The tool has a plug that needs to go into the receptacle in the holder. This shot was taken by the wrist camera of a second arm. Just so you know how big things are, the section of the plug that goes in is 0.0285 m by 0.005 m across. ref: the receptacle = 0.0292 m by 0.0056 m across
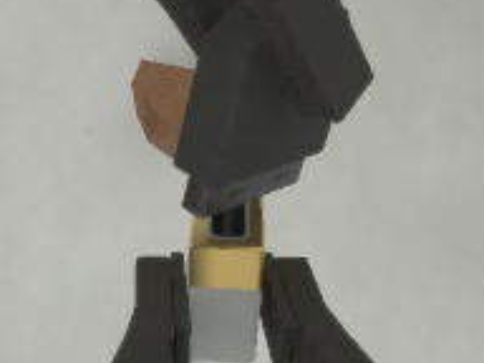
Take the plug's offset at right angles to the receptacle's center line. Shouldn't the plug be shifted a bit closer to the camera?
No
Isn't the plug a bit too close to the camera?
Yes
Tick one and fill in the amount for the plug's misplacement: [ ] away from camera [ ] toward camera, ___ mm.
Toward camera, 3.3 mm
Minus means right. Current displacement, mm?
-2.4 mm
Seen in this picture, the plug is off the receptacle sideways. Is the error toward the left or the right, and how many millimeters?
Toward the right, 2.4 mm
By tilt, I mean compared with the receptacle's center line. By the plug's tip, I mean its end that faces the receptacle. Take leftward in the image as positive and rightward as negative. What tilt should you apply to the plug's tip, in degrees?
-11.5°
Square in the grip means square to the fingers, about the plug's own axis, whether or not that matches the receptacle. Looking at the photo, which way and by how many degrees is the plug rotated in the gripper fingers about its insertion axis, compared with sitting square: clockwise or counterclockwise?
counterclockwise, 8.9°
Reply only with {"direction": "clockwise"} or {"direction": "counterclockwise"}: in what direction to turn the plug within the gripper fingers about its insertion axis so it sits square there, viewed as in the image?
{"direction": "clockwise"}
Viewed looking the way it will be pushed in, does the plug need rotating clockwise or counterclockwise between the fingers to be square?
clockwise
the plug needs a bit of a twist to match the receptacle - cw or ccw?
ccw
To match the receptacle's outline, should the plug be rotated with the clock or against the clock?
against
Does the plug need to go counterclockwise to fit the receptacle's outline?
Yes
